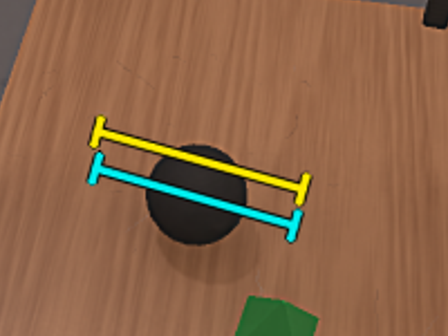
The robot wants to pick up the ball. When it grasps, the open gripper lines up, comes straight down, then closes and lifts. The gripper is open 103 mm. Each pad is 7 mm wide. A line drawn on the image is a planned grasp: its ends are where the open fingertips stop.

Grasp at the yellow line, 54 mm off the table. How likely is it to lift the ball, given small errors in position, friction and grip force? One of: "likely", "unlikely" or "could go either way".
unlikely
